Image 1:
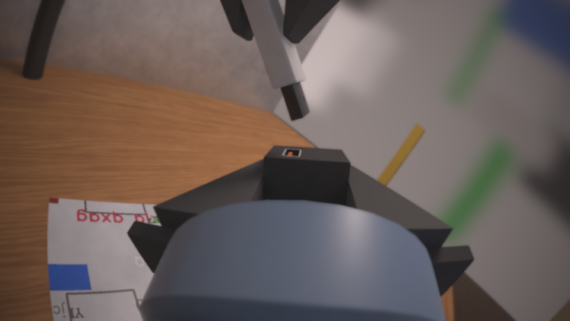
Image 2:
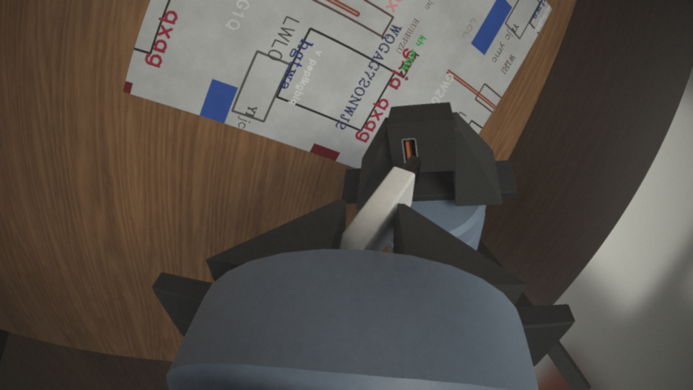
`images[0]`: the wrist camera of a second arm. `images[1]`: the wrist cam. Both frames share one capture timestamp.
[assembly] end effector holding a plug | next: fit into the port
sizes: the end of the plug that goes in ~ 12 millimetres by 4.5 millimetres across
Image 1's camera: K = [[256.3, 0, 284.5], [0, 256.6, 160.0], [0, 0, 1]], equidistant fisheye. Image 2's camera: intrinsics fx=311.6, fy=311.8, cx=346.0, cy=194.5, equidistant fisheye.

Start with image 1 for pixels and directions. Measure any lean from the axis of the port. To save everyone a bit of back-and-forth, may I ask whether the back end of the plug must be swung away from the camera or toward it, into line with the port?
Away

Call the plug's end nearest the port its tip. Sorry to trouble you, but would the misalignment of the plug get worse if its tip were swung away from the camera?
Yes

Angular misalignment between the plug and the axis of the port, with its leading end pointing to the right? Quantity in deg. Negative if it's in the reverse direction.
20.7

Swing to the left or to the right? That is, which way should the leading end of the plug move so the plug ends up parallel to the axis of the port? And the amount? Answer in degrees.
20.7 deg left

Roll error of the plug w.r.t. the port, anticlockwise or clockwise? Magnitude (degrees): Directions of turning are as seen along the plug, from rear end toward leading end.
12.1 deg clockwise

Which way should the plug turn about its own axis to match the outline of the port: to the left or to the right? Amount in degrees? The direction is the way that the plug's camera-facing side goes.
12.1 deg right
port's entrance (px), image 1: (292, 152)
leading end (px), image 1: (301, 116)
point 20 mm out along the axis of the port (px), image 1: (295, 97)
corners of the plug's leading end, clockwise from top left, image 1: (291, 121), (299, 115), (310, 112), (303, 118)
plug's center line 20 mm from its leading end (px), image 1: (283, 63)
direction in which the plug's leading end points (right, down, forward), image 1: [0.31, 0.92, 0.24]
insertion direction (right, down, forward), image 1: [-0.05, 0.97, 0.22]
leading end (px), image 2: (415, 167)
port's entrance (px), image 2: (410, 152)
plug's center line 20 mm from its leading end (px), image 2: (394, 199)
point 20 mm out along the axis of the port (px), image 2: (407, 176)
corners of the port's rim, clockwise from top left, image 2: (402, 139), (414, 139), (417, 164), (406, 165)
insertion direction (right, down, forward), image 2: [0.22, -0.58, 0.78]
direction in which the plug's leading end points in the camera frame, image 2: [0.52, -0.62, 0.59]
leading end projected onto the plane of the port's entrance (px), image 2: (416, 152)
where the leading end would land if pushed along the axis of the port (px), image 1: (299, 153)

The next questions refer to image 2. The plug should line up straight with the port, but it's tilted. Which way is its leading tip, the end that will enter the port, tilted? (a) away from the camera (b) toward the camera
b

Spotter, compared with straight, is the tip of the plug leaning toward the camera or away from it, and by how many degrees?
Toward the camera, 7.9°
